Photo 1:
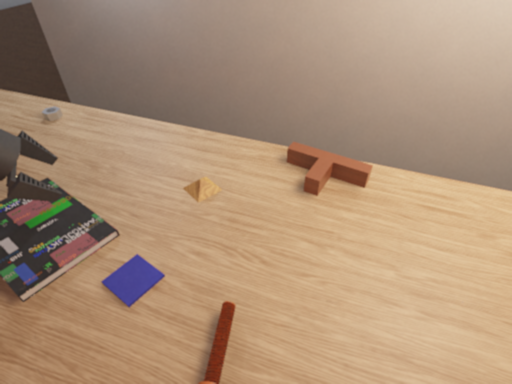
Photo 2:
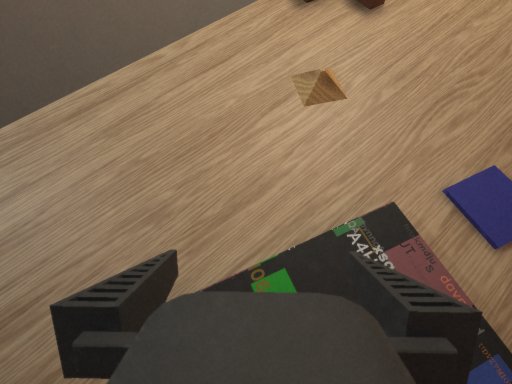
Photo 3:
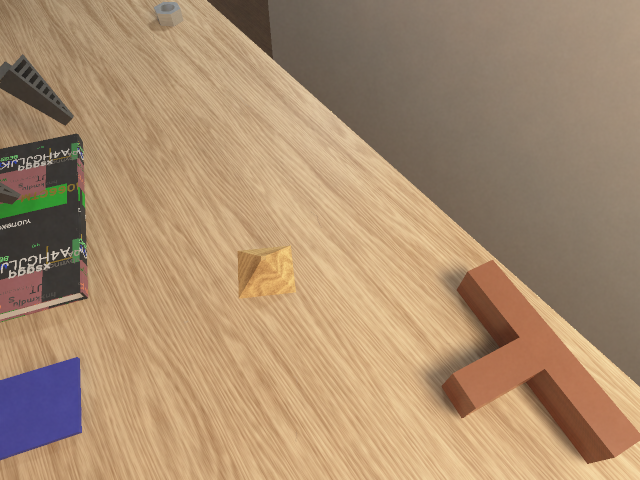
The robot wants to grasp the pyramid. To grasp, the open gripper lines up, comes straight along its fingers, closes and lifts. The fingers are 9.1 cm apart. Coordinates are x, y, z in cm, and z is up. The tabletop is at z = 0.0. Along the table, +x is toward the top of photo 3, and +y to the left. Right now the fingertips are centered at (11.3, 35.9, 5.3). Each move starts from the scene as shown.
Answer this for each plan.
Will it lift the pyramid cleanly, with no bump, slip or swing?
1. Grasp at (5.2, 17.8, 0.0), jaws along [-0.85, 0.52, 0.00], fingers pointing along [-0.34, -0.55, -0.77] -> No.
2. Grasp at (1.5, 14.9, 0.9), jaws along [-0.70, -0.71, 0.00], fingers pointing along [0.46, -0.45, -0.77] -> No.
